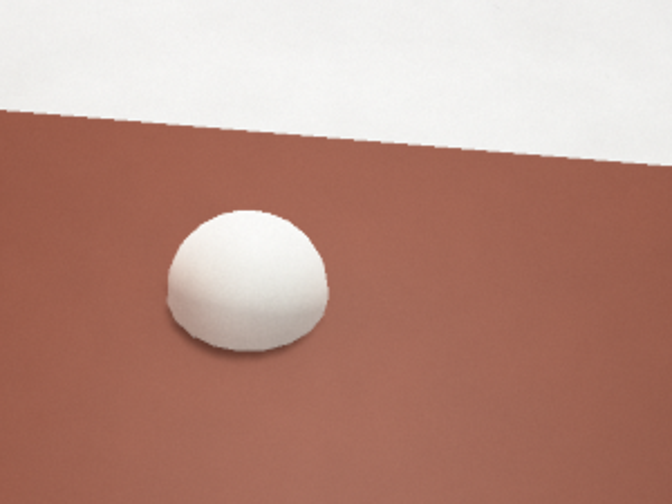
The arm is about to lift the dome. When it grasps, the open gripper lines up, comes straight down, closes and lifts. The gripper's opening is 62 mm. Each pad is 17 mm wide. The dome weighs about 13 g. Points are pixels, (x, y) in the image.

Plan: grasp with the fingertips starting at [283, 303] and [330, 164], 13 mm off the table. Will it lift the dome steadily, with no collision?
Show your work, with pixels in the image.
Way in: a finger hits the dome at [249, 293].
Answer: No
